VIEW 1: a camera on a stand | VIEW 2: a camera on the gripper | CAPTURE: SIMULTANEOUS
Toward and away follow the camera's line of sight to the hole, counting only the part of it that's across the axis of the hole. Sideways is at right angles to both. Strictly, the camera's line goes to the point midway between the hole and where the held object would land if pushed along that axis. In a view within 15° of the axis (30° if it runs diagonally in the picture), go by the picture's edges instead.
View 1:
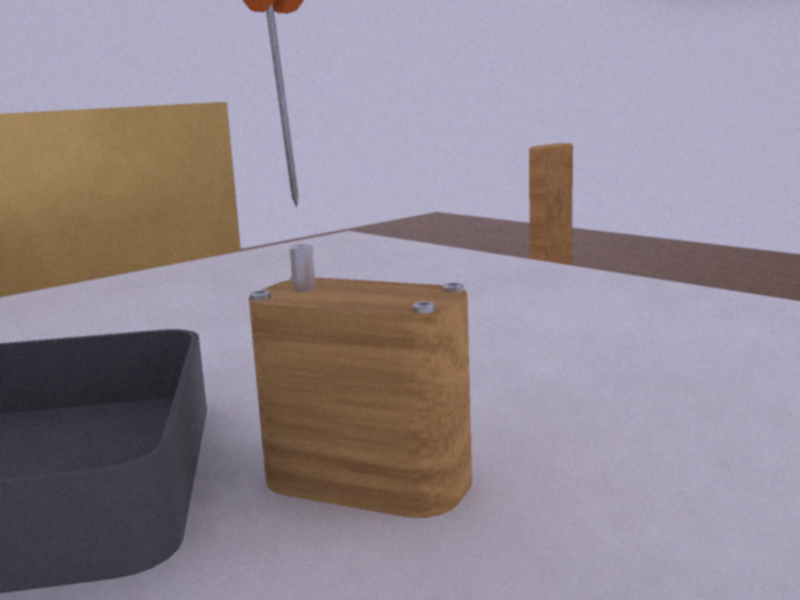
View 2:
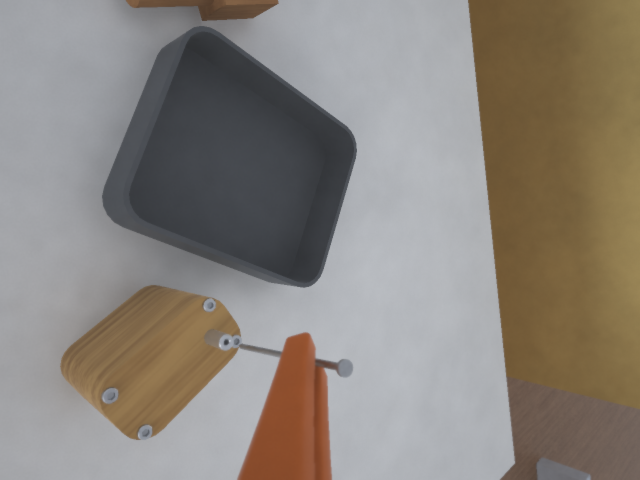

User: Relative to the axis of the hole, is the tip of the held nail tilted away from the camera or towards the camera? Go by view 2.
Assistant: away
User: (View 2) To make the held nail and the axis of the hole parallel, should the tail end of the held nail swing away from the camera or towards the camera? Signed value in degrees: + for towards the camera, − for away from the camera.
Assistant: -13
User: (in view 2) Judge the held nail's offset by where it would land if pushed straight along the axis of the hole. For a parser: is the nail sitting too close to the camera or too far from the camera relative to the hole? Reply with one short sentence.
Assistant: It is too close to the camera.
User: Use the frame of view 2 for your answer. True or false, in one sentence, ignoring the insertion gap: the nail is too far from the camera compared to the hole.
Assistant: False, it is not too far from the camera.
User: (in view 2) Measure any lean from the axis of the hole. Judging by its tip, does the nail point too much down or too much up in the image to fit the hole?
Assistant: down
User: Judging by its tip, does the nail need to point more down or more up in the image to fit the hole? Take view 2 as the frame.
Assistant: up
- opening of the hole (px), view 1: [300, 245]
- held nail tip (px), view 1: [296, 207]
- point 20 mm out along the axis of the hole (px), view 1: [295, 175]
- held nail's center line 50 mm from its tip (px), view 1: [271, 21]
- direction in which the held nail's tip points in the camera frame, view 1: [0.06, 0.89, 0.46]
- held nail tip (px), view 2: [238, 345]
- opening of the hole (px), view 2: [227, 342]
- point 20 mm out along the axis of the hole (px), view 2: [254, 352]
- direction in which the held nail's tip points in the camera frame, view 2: [-0.52, 0.10, 0.85]
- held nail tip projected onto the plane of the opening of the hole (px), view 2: [224, 340]
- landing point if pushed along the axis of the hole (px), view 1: [299, 246]
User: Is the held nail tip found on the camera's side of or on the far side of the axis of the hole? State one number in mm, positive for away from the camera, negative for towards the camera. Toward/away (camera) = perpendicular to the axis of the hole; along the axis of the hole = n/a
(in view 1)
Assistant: -2
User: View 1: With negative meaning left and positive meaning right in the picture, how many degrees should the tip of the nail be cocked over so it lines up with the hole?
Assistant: -3°
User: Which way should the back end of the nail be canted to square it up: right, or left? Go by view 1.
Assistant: It should be canted right.
